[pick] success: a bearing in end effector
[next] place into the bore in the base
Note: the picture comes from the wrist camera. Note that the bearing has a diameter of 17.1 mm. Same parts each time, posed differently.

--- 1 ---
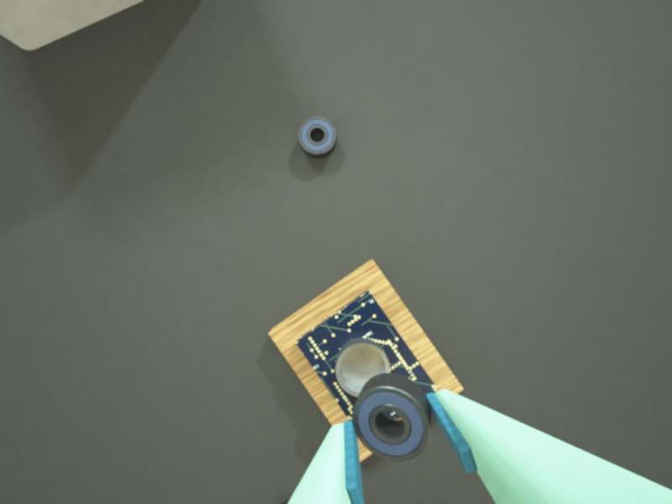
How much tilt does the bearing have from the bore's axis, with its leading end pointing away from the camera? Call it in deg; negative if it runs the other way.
-1

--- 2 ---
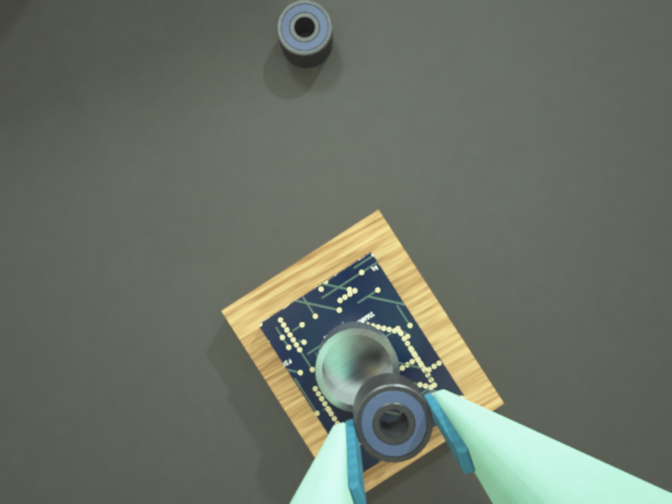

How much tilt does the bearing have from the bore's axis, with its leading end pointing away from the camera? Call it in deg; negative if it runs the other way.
0

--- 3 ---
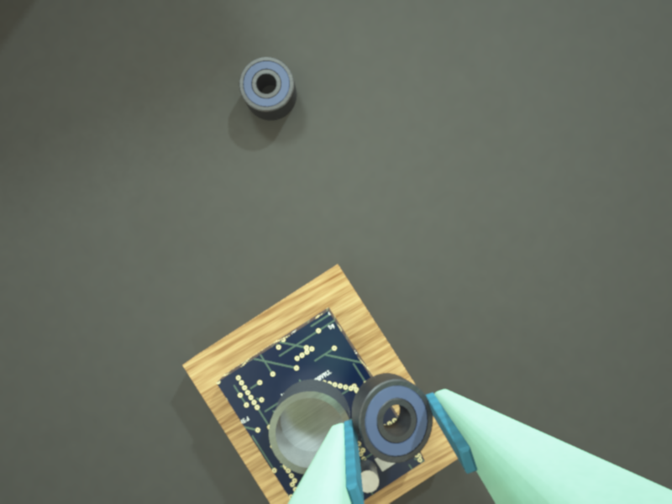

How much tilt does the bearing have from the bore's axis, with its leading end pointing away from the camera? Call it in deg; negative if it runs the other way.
8
